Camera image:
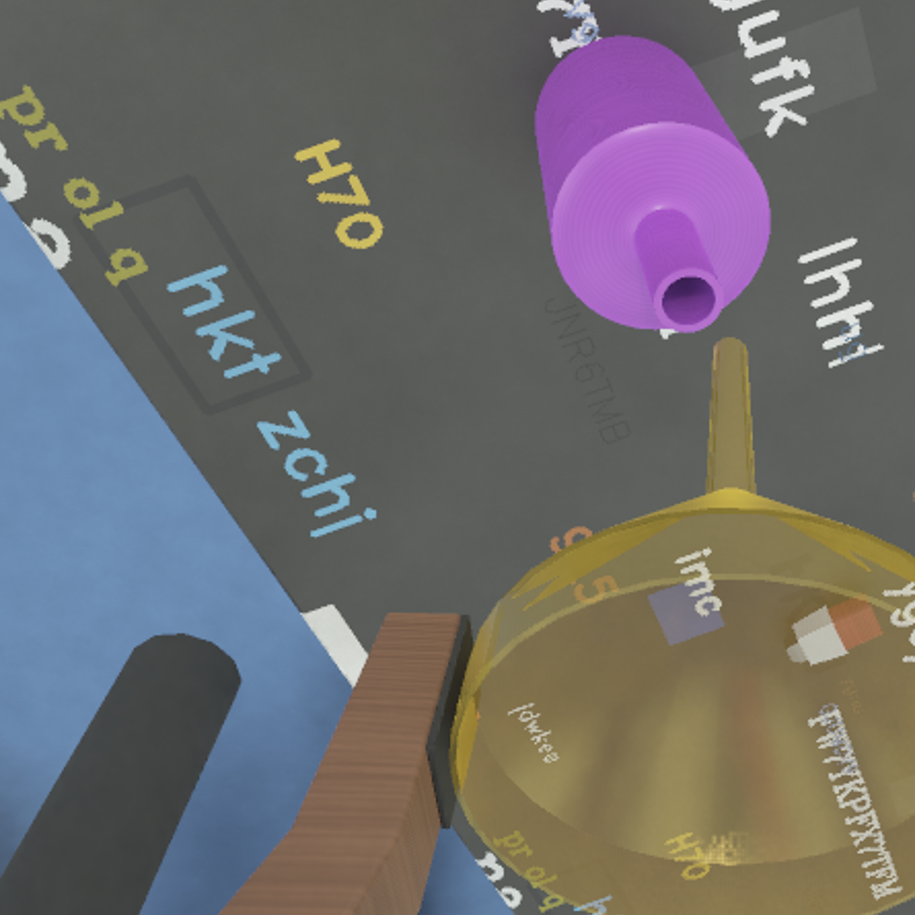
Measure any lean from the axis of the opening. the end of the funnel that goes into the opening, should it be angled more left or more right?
left
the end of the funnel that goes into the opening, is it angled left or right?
right
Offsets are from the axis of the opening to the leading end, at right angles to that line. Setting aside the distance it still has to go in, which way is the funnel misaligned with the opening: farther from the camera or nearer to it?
Farther
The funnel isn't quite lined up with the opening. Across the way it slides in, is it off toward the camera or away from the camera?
away
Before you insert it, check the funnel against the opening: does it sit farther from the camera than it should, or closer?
Farther
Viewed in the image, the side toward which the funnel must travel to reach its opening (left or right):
Left
